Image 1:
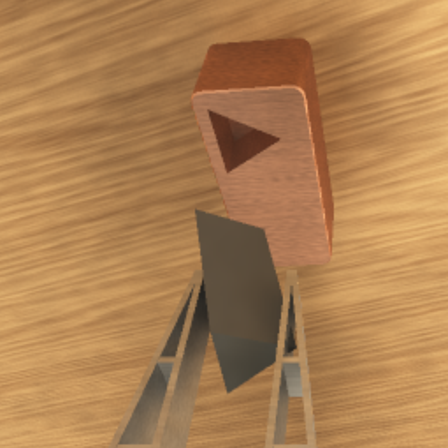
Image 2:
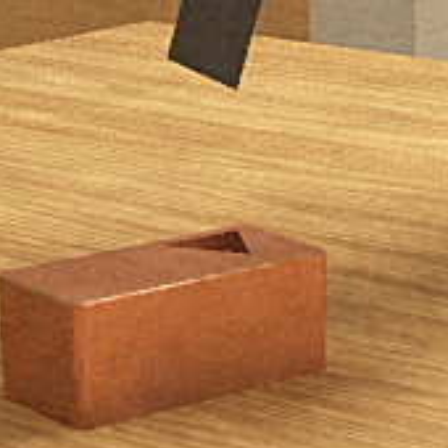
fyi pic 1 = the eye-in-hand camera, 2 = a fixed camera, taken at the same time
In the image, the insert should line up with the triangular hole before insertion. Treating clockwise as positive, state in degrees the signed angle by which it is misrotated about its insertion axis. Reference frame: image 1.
+4.1°

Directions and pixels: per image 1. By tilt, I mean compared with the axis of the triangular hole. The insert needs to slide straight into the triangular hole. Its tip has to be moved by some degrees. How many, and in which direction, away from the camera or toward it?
13.5 degrees, toward the camera.

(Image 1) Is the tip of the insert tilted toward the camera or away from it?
away

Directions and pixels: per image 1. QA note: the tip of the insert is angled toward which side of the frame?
Left

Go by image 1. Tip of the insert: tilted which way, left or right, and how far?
12.2° to the left

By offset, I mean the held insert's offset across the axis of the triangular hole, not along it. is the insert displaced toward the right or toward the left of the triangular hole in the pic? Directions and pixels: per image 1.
toward the right

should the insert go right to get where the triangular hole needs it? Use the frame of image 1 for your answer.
no

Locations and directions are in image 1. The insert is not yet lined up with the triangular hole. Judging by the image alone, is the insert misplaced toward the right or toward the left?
Toward the right
